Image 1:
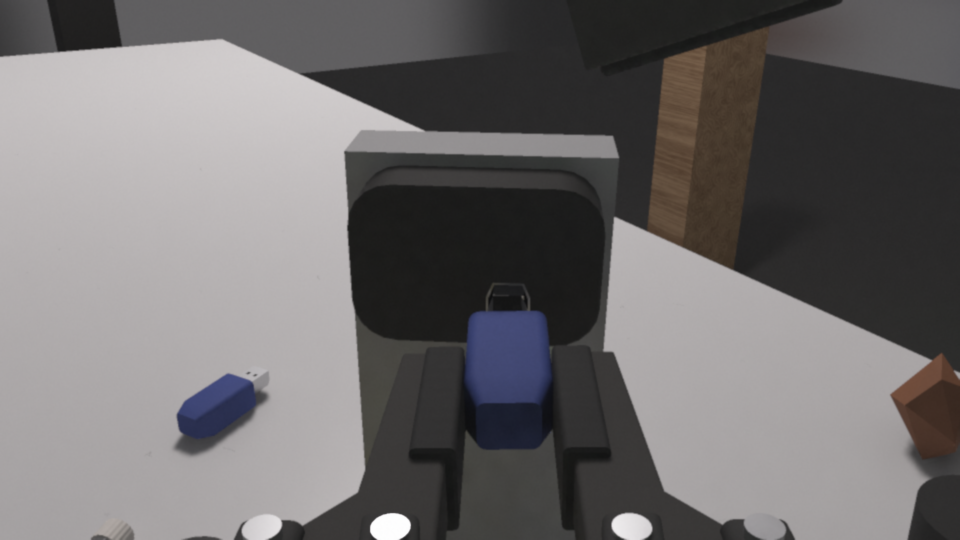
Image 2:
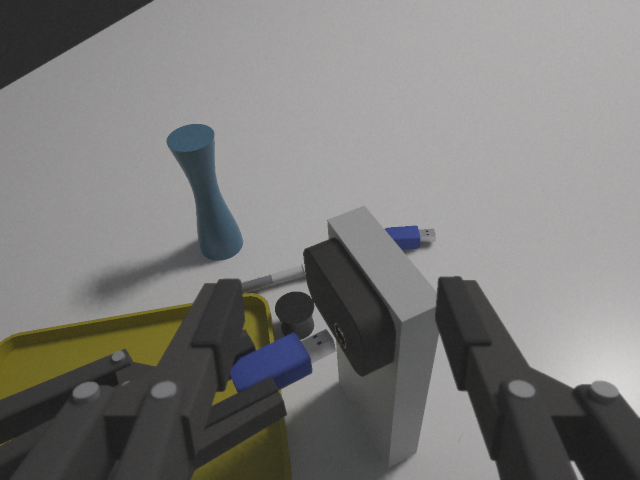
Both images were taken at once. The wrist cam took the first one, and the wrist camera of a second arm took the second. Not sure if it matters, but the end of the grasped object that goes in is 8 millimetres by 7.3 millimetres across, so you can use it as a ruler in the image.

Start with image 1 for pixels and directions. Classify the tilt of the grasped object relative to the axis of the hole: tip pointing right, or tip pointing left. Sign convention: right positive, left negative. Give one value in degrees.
-3
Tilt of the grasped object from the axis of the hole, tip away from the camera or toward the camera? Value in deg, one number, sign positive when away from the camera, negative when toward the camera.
1
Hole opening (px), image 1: (507, 301)
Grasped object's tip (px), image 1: (507, 311)
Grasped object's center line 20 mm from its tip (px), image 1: (508, 360)
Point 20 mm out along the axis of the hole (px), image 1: (503, 349)
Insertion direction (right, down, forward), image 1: [0.08, -0.42, 0.90]
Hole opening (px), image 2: (340, 334)
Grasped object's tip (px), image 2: (330, 339)
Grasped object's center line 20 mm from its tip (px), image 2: (285, 361)
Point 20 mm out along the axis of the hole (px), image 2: (294, 354)
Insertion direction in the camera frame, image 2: [0.90, -0.35, 0.26]
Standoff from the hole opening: 4 mm
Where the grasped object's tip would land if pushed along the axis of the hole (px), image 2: (340, 334)
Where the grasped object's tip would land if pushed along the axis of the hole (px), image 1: (508, 301)
